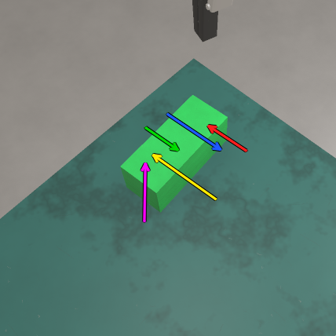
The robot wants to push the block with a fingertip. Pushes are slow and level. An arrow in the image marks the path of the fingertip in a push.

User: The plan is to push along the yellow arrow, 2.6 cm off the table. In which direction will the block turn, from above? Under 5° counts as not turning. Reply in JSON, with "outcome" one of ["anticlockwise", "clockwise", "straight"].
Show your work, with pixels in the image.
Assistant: The push goes from (215, 199) to (153, 155).
In the image, it goes mostly left.
The center of mass is at (176, 152).
The push's line passes below the center of mass.
Pushing left, below the center of mass, turns it clockwise.
Answer: {"outcome": "clockwise"}
